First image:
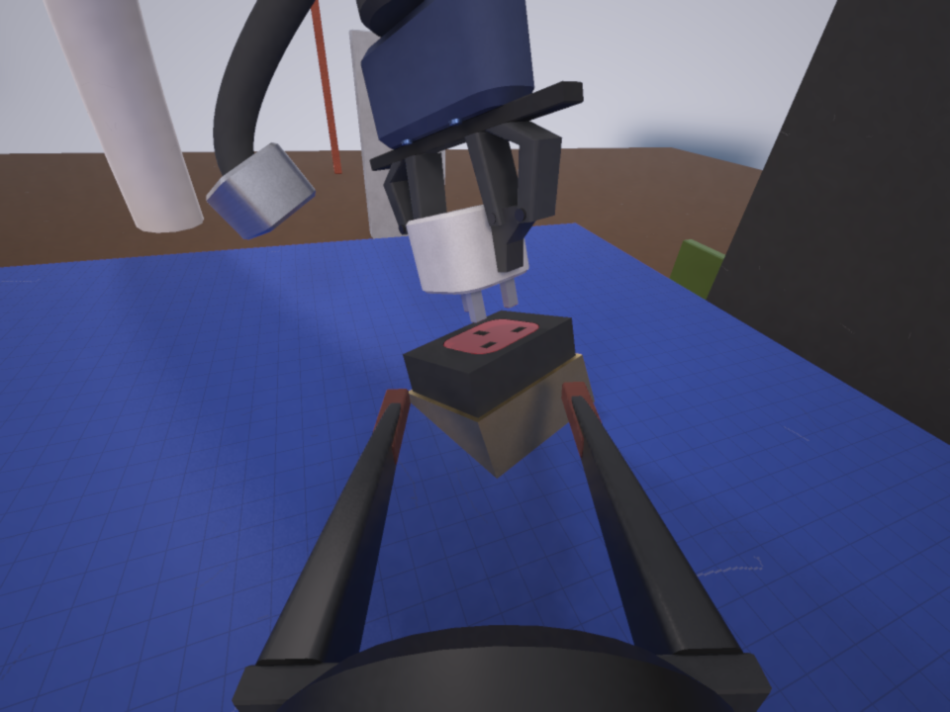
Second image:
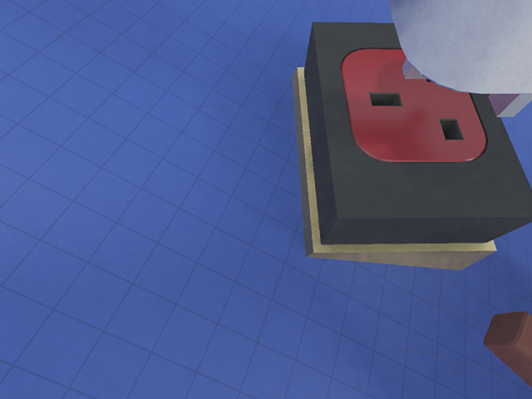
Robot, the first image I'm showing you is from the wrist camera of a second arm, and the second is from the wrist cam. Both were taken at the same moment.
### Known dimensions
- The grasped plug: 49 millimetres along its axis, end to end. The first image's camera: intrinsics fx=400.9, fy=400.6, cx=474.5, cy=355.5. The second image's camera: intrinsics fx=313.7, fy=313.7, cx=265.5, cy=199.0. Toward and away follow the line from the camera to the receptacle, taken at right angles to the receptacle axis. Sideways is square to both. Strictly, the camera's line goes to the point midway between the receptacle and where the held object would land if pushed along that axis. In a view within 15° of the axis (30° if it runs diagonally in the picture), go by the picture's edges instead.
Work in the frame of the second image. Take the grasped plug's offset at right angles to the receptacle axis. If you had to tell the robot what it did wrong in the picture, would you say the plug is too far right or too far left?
I'd say it's too far right.
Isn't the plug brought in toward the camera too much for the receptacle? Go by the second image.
Yes
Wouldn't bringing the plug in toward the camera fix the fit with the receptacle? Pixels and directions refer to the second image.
No
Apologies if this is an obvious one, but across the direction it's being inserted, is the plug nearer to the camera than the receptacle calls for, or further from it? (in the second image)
nearer
